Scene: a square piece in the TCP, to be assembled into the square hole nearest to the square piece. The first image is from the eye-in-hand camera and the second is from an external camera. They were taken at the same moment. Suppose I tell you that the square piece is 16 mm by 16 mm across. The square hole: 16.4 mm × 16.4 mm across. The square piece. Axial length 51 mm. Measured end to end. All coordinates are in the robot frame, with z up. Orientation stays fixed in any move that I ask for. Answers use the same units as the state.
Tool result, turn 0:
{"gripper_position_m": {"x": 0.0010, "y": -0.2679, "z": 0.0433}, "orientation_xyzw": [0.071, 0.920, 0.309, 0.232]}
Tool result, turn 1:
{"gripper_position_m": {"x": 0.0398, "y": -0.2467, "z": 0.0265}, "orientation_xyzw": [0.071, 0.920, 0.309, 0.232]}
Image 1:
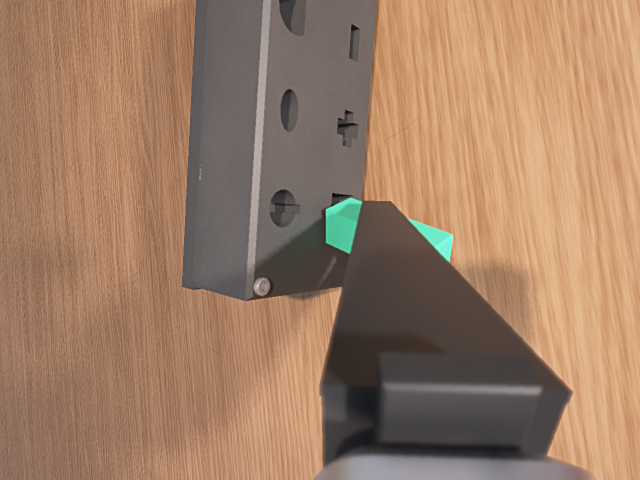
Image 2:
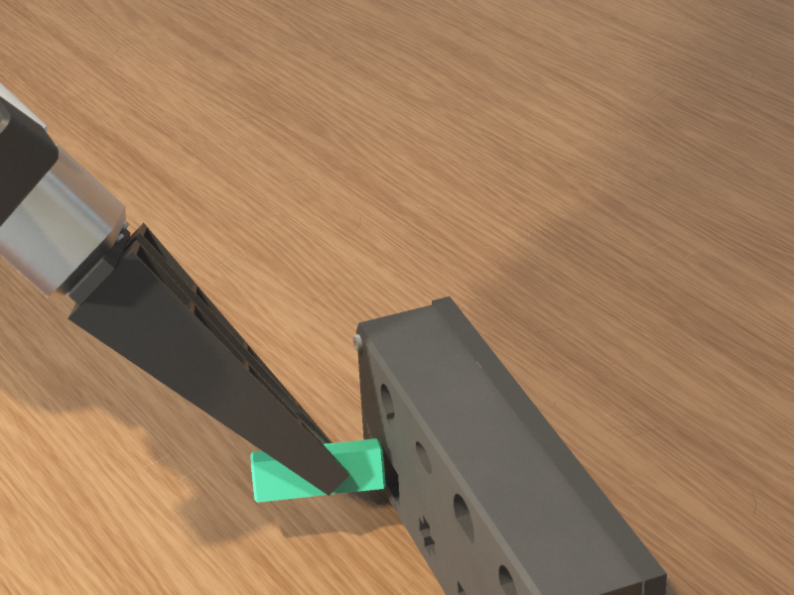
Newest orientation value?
[0.071, 0.920, 0.309, 0.232]
